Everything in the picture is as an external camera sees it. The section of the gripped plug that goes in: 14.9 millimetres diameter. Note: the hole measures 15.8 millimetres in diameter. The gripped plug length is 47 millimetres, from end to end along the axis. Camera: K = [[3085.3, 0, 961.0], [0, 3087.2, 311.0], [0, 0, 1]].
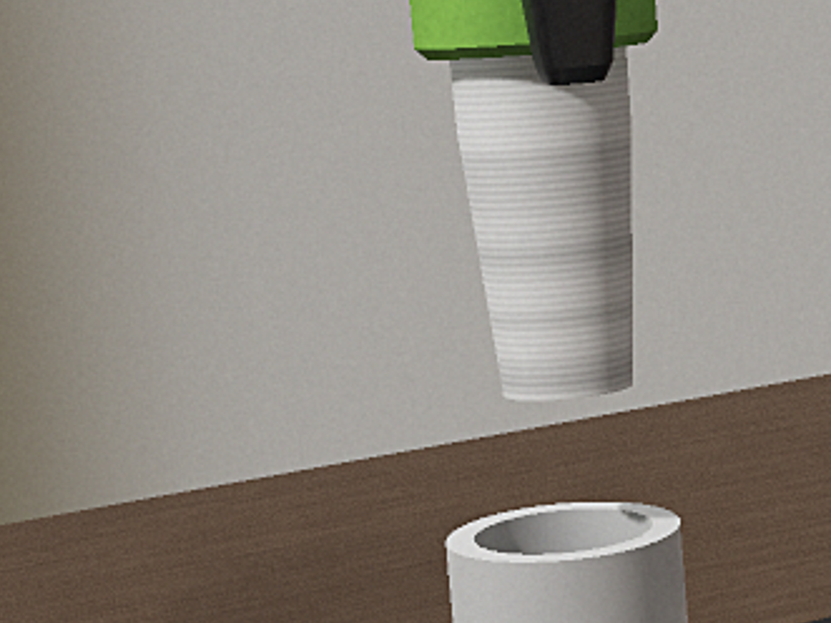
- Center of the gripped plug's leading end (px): [568, 389]
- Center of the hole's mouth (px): [563, 531]
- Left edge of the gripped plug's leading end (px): [504, 395]
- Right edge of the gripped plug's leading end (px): [632, 383]
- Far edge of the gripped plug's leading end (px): [567, 380]
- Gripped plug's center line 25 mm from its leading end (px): [542, 104]
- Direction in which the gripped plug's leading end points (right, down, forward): [0.07, 0.99, 0.13]
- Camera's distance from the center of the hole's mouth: 27.6 cm
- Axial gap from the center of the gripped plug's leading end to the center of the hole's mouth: 12.9 mm
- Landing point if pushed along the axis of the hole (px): [580, 533]
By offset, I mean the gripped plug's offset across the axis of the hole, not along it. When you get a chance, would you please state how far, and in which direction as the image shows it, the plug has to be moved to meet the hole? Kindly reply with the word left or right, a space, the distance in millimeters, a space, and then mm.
left 1.5 mm
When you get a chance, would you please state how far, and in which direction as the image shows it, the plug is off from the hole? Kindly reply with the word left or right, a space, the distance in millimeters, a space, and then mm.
right 1.5 mm
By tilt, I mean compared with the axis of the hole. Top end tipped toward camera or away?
away
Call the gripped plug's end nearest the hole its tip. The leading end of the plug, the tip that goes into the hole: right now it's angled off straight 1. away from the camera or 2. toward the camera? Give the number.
2
